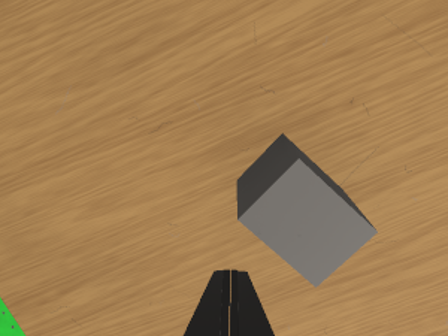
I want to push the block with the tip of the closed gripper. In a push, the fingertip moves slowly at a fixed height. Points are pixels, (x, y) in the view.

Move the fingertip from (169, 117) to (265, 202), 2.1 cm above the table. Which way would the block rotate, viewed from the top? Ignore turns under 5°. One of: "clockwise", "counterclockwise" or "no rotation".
counterclockwise
